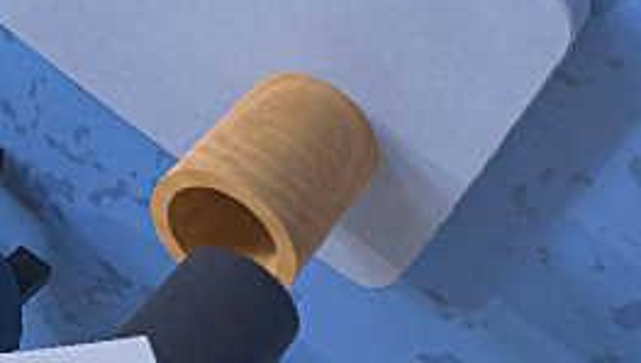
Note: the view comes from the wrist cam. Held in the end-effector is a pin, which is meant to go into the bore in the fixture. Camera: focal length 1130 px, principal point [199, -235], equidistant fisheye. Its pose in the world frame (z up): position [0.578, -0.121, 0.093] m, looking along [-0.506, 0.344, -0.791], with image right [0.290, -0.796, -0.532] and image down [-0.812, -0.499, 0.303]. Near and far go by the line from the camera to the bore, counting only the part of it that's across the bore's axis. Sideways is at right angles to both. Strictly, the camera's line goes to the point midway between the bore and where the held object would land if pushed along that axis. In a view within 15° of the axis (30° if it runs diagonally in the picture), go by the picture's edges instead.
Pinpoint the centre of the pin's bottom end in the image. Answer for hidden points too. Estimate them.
[243, 294]
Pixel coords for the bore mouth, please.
[221, 237]
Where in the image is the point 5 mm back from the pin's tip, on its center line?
[213, 331]
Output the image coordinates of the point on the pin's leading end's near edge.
[266, 268]
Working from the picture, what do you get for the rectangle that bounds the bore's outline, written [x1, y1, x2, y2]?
[167, 186, 278, 286]
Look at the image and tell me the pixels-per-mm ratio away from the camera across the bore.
6.2
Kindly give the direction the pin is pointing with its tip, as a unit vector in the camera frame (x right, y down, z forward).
[0.54, -0.34, 0.77]
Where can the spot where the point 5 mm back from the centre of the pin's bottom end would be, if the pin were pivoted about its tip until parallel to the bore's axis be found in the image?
[213, 329]
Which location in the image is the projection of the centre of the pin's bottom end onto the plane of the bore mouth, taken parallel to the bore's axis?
[286, 241]
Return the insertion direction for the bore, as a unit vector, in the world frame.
[0.00, 0.00, -1.00]
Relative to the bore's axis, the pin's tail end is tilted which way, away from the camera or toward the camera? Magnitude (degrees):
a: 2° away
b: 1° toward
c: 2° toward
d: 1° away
a
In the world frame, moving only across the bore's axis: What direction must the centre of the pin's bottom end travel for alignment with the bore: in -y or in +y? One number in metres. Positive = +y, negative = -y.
0.0056
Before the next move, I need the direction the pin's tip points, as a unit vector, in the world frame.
[0.04, 0.01, -1.00]
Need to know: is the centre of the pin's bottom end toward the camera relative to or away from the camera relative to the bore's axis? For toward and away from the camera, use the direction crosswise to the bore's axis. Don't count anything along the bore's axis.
toward
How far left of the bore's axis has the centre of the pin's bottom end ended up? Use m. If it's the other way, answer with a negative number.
-0.0050
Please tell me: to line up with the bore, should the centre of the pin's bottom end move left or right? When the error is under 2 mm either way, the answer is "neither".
left
